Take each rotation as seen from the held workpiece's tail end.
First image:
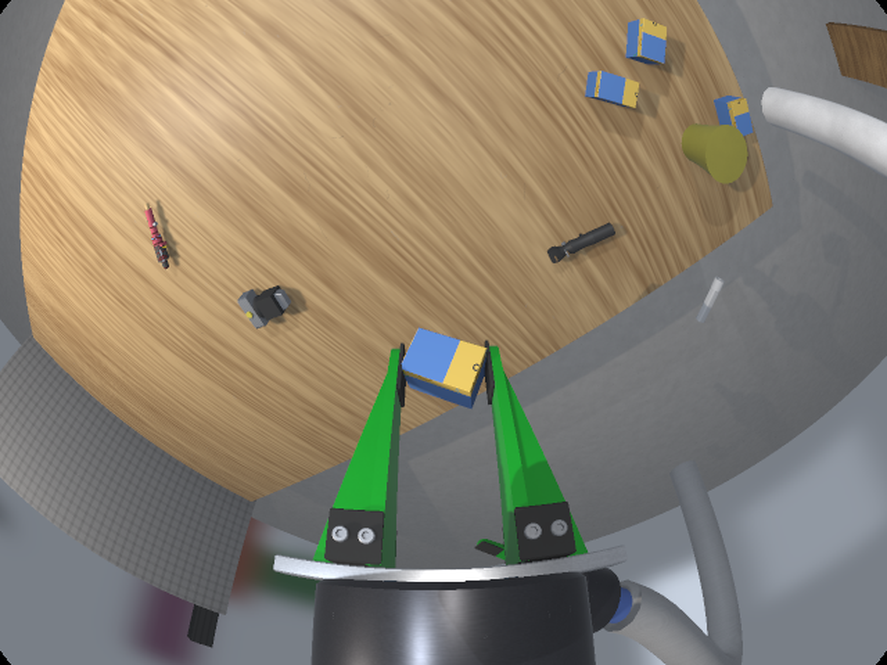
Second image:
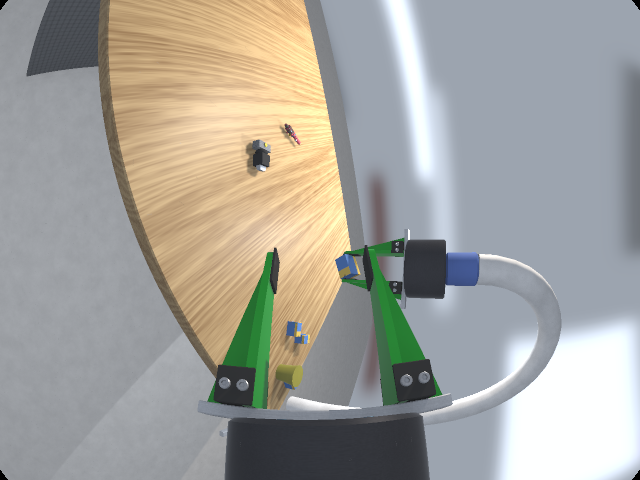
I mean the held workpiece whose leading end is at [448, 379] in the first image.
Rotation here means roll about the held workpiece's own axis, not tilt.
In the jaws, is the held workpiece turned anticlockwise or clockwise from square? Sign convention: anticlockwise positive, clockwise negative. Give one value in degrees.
-23.0
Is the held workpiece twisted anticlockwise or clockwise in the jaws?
Clockwise
